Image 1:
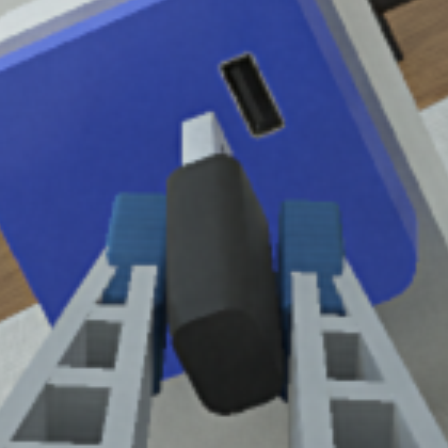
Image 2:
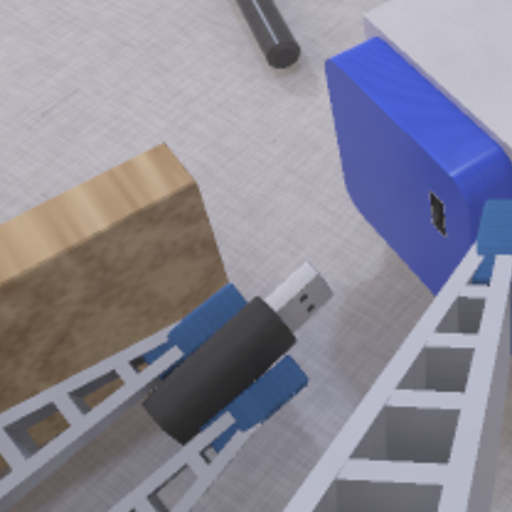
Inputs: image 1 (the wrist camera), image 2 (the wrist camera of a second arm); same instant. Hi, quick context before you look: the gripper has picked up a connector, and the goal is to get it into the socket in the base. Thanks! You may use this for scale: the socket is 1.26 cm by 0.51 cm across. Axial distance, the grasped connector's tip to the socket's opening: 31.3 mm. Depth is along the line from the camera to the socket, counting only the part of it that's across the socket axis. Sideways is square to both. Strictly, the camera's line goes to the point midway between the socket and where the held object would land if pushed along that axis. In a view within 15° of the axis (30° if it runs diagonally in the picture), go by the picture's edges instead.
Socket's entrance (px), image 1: [252, 95]
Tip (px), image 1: [214, 153]
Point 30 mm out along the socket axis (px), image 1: [224, 167]
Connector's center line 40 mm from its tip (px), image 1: [227, 353]
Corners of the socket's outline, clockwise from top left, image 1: [219, 65], [249, 53], [284, 125], [254, 137]
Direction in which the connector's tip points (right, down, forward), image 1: [-0.02, -0.38, 0.92]
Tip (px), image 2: [321, 278]
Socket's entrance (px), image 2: [438, 213]
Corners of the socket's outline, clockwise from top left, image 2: [430, 190], [443, 203], [445, 237], [433, 224]
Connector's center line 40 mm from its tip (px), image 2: [169, 418]
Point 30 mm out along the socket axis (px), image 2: [327, 282]
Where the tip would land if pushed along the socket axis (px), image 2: [437, 206]
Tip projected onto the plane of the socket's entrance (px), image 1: [245, 80]

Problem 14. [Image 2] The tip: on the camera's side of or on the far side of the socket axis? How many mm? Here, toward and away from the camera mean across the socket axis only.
Camera's side, 2 mm

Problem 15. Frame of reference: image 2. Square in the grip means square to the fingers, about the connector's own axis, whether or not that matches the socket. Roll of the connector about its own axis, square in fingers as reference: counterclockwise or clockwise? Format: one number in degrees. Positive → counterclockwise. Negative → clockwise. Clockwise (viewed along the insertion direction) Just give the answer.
24

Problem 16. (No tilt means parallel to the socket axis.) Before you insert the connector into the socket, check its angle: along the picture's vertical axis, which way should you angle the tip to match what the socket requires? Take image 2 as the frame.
Down

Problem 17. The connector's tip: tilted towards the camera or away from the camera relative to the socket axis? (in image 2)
Towards

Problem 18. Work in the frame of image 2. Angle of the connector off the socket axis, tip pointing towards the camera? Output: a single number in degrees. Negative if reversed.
8

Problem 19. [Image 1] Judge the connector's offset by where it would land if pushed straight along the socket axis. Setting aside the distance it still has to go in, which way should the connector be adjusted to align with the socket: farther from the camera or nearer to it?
Farther

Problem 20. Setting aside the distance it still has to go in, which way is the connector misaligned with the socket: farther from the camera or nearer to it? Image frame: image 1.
Nearer

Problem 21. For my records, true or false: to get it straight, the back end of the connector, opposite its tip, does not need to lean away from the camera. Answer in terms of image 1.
True

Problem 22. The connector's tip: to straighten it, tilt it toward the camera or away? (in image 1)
Away, by 5°.
